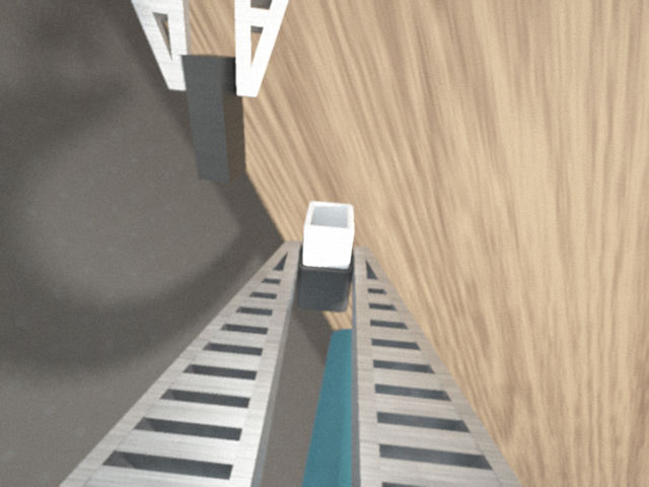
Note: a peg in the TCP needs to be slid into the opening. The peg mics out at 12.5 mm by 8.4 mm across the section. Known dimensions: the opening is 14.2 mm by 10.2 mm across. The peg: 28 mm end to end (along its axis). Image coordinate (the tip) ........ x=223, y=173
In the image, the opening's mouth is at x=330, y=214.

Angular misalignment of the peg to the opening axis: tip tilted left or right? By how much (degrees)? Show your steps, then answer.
Tip at x=223, y=173
20 mm back along its center line: x=216, y=93
If it were straight, that would be at x=215, y=93
The difference has a component of 1.2 px right
At about 4.29 px/mm, that's 1.2 / 4.29 = 0.3 mm
Its rear end leans asin(0.3 / 20) = 1° that way, so its tip points left
Answer: Left, 1°
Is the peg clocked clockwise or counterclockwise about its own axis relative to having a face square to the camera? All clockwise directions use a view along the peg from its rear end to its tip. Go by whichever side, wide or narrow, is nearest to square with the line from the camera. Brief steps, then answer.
Across its tip, its midline runs from x=209, y=171 to x=238, y=175
Square to the camera, that would run from x=207, y=173 to x=239, y=173
So it's rolled about 25° clockwise
Answer: Clockwise
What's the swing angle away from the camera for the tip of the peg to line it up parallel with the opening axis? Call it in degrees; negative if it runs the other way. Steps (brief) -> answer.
Tip at x=223, y=173
20 mm back along its center line: x=216, y=93
If it were straight, that would be at x=215, y=93
The difference has a component of 0.1 px towards the camera
At about 0.85 px/mm, that's 0.1 / 0.85 = 0.1 mm
Its rear end leans asin(0.1 / 20) = 0° that way
Answer: 0
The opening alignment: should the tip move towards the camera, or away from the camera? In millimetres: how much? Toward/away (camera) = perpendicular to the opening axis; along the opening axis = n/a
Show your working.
Tip at x=223, y=173, opening at x=330, y=214
Gap along the axis ≈ 8.8 mm
Pushed straight in, it lands at x=226, y=202
Its miss has a component of 11.7 px away from the camera
Scale that way ≈ 1.53 px/mm
Offset = 11.7 / 1.53 = 7.6 mm
Answer: Towards, 7.6 mm
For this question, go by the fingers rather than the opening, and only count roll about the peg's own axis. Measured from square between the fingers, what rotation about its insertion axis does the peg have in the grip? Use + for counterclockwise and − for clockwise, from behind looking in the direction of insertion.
-19°
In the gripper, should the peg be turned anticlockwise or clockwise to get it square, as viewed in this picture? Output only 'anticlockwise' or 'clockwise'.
anticlockwise
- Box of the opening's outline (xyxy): [309, 202, 348, 228]
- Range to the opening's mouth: 8.8 cm
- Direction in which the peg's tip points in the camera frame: [-0.07, 0.84, 0.54]
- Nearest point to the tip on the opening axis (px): x=332, y=185
